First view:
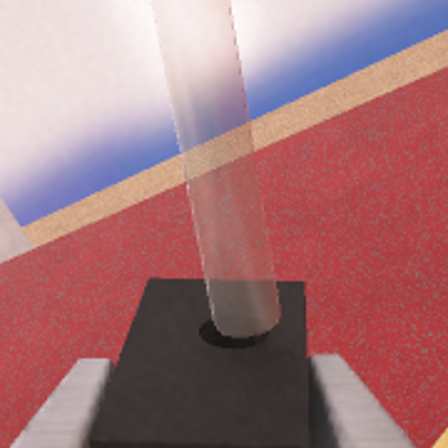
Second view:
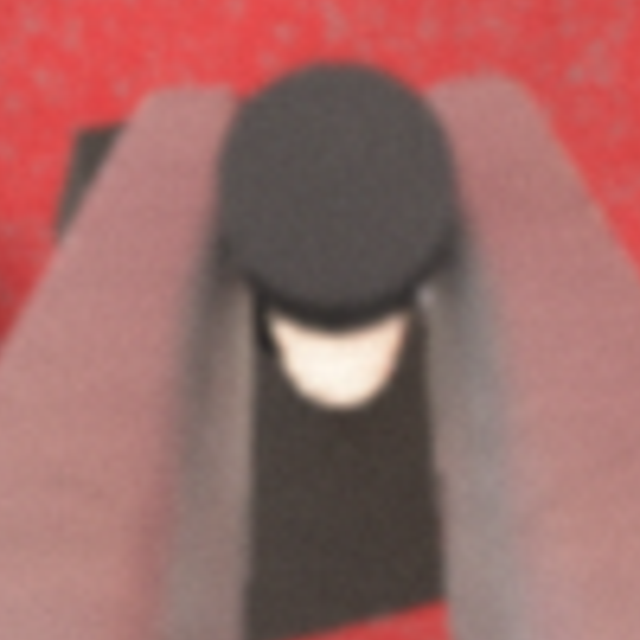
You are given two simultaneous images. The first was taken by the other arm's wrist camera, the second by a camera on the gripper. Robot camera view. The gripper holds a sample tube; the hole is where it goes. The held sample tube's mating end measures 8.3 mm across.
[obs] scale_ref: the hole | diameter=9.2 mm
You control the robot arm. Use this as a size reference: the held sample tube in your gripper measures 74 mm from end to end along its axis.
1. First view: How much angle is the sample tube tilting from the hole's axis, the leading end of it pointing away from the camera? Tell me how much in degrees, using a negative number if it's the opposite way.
-2

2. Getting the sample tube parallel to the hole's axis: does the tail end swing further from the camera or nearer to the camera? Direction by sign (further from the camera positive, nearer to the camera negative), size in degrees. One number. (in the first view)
-2

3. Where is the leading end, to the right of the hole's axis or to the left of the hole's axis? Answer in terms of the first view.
right

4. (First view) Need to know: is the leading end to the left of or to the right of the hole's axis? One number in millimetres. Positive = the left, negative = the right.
-1.7

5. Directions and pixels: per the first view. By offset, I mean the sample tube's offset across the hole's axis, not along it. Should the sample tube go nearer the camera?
No

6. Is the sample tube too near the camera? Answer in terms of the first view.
Yes

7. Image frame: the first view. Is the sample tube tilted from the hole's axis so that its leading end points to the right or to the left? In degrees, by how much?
9° right

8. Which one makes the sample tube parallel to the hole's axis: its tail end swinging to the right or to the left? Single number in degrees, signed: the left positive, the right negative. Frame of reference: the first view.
-9

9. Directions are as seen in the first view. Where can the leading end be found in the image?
(248, 322)

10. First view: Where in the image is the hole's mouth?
(234, 331)

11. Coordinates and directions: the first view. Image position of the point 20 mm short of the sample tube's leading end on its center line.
(220, 166)

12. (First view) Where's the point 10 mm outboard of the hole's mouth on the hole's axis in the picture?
(233, 260)

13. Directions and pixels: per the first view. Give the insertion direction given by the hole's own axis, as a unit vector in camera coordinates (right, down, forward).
[0.01, 0.92, 0.39]

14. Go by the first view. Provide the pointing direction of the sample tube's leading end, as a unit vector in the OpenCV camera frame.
[0.17, 0.92, 0.34]

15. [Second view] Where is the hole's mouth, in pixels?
(293, 296)

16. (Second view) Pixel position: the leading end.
(339, 345)

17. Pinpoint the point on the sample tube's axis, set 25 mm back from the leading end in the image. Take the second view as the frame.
(339, 309)

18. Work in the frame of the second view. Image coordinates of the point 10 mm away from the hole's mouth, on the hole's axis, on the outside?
(313, 279)

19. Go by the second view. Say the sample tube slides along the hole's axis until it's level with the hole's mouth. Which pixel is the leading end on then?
(332, 350)

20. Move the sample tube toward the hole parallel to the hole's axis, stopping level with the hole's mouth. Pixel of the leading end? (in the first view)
(248, 349)

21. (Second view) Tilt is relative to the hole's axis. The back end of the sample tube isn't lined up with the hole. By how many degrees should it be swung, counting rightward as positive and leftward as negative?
+9°

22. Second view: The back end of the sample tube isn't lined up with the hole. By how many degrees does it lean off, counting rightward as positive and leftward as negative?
-9°
